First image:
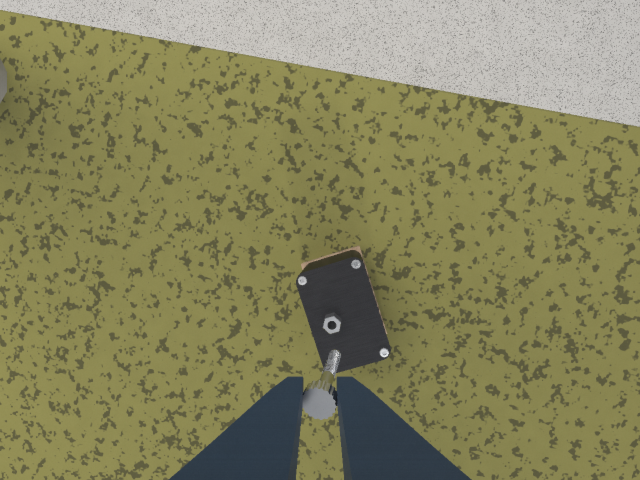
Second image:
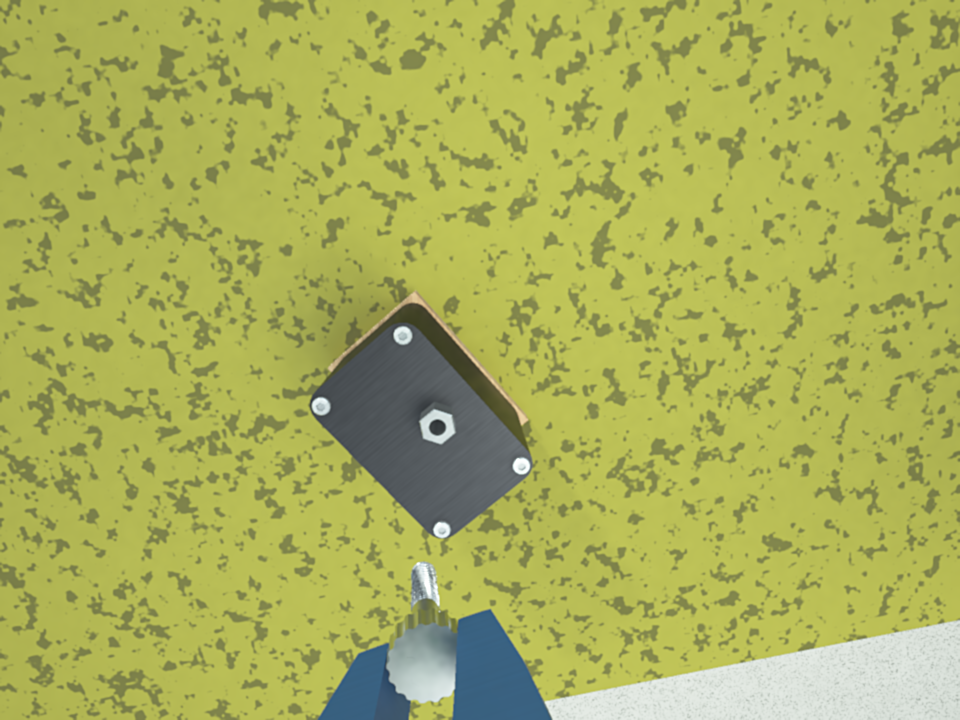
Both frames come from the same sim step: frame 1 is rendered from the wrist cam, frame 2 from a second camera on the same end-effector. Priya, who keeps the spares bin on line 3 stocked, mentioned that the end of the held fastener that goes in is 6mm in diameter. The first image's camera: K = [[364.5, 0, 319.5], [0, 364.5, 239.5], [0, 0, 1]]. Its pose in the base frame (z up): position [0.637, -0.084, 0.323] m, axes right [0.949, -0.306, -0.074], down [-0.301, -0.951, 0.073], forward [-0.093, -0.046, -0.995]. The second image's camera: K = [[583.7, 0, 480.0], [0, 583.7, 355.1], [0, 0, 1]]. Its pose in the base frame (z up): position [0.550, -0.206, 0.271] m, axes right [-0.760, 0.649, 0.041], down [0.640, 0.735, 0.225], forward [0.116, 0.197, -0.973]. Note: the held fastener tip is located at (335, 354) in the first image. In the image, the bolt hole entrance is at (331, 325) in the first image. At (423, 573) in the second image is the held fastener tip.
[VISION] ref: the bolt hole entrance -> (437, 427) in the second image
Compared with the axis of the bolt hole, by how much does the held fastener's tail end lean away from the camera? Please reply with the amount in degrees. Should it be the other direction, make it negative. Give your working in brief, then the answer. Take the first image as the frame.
If it were straight, the held fastener would be seen about 22° from end-on
It's seen about 31° from end-on
Its tail end leans 31 - 22 = 9° farther from the camera, so its tip points closer to the camera
=> 9
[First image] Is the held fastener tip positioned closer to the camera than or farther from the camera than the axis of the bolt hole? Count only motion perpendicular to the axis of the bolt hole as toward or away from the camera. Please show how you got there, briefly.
The first image: tip at (335, 354), bolt hole at (331, 325)
The second image: tip at (423, 573), bolt hole at (437, 427)
Let g be the gap along the axis, d the offset away from the first image's camera, and s the offset to the right in the first image
s ≈ 3.9 mm
In the first image it looks 13.9 mm out along the axis: 0.3 g + 0.95 d - 0.02 s = 13.9
In the second image it looks 34.8 mm out along the axis: 0.34 g - 0.87 d + 0.36 s = 34.8
Solving: g = 75.1 mm, d = -9.0 mm
=> closer
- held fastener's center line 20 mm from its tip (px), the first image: (327, 377)
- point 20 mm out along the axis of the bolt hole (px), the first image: (330, 334)
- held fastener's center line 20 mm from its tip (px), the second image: (425, 613)
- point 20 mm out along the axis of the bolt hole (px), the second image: (435, 448)
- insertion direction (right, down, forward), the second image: [-0.04, -0.23, 0.97]
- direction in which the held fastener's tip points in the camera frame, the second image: [-0.12, -0.04, 0.99]
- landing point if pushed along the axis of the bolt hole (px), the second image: (434, 452)
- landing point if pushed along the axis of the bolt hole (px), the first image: (338, 313)
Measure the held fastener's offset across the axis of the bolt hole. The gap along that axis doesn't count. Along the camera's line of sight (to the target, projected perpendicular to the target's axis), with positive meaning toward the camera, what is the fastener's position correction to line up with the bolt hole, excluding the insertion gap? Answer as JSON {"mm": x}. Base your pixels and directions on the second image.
{"mm": 9.7}
